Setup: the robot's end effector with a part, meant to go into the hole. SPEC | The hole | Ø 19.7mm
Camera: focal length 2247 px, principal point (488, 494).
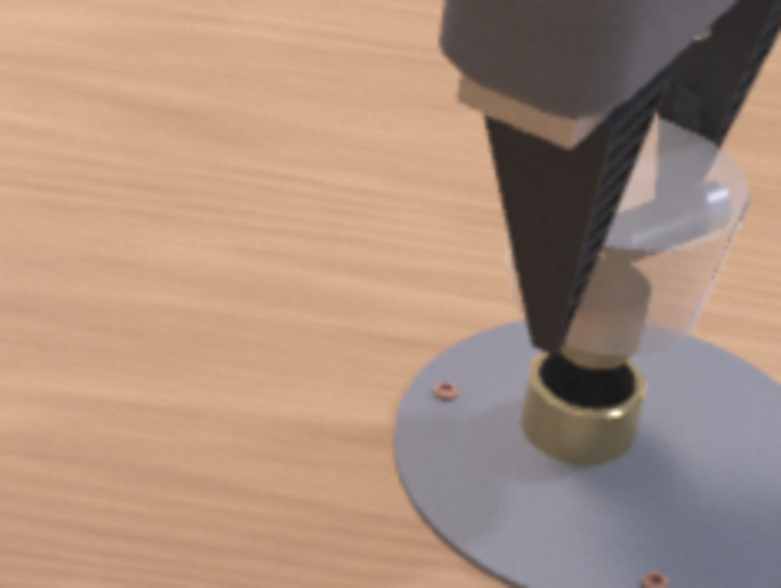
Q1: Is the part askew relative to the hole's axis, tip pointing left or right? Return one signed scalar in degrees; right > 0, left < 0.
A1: 0
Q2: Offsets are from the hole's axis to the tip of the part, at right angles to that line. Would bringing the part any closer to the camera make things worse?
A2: Yes
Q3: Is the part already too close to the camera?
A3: Yes
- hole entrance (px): (587, 377)
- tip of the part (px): (594, 345)
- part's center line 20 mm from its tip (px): (610, 261)
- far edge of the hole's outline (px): (593, 348)
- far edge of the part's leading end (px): (598, 323)
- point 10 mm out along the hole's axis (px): (596, 337)
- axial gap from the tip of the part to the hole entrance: 10.6 mm
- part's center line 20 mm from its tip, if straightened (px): (611, 261)
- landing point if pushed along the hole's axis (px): (585, 387)
